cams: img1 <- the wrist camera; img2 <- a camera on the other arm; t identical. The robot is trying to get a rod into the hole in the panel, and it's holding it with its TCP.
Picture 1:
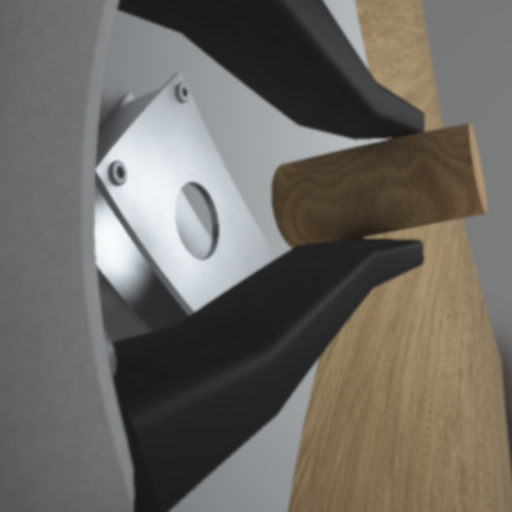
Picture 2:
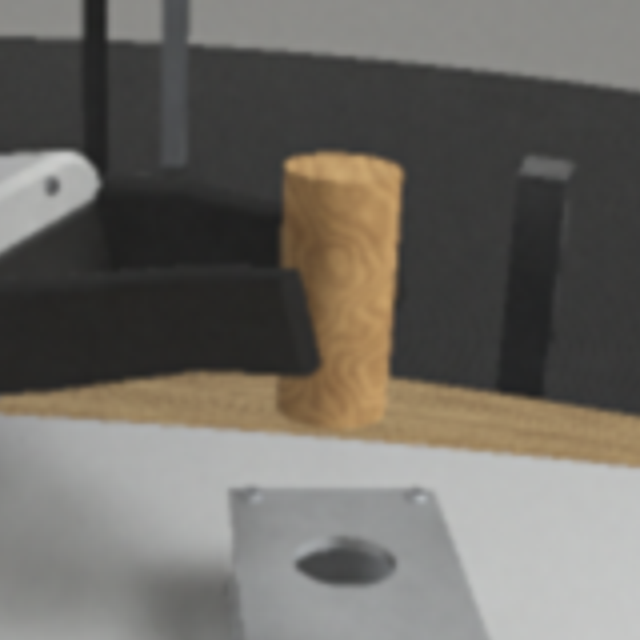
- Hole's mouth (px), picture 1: [198, 220]
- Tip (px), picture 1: [292, 206]
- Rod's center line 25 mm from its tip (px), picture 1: [371, 189]
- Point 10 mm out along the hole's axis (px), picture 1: [221, 214]
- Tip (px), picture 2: [330, 407]
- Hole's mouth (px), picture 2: [344, 560]
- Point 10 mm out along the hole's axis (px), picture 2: [347, 523]
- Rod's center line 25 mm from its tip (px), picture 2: [336, 301]
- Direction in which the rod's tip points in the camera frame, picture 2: [-0.03, 0.83, 0.56]
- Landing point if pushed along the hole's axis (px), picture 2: [321, 559]
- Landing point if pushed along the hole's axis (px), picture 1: [191, 230]
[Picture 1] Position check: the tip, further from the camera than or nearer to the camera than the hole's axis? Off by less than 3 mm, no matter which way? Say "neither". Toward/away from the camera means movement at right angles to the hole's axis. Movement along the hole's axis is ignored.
Nearer
